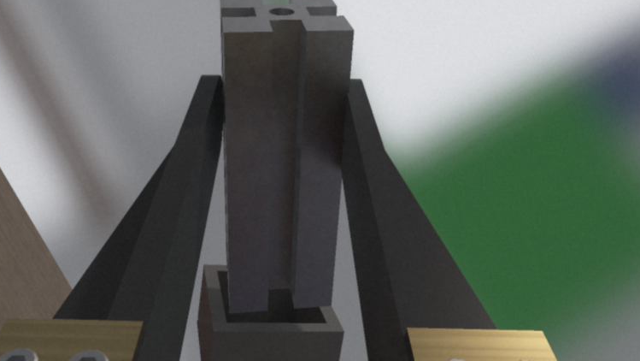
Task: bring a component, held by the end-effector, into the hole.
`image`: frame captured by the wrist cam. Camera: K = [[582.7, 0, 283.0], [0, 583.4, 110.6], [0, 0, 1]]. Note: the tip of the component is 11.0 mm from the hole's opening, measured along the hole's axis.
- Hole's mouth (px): (268, 295)
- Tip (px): (275, 274)
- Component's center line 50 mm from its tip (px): (278, 135)
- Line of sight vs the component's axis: 47.8°
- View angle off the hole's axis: 60.4°
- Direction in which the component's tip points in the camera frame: [-0.03, 0.89, 0.45]
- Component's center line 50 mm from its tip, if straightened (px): (297, 120)
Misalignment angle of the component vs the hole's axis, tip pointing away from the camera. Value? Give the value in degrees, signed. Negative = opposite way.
14.8
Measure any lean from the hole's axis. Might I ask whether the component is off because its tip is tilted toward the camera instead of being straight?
No
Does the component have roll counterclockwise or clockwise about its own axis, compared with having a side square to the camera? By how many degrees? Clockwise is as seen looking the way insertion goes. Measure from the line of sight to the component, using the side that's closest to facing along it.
Counterclockwise, 7.5°
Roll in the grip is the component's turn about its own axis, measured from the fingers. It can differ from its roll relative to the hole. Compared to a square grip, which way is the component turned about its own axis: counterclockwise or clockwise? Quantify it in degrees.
Counterclockwise, 7.7°
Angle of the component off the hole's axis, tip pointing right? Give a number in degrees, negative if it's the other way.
5.3
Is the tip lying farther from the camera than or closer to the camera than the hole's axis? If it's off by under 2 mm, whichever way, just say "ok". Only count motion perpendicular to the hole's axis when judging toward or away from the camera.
Closer
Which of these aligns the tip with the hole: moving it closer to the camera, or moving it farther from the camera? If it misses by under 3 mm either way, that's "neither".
Farther
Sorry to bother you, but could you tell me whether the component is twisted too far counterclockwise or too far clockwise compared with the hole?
Clockwise
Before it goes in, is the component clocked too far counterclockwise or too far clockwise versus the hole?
clockwise
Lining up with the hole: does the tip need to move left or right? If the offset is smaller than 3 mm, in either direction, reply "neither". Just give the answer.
neither
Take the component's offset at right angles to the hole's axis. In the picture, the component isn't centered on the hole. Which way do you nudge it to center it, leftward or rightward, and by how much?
Leftward, 1.1 mm
